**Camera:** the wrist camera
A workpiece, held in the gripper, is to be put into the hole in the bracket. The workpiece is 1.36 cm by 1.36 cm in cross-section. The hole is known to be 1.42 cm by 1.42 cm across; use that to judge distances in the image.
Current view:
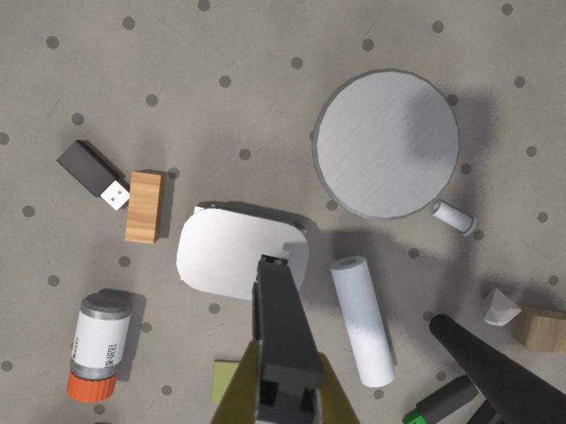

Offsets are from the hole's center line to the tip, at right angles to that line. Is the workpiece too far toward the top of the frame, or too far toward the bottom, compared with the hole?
Too far toward the top
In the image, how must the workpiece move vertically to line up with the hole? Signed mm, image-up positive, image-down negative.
-6 mm
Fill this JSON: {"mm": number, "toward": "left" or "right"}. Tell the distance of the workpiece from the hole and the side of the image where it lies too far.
{"mm": 2, "toward": "left"}
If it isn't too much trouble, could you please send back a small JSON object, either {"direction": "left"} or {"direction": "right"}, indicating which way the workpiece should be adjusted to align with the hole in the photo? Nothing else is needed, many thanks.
{"direction": "right"}
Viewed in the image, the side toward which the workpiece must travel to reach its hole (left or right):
Right
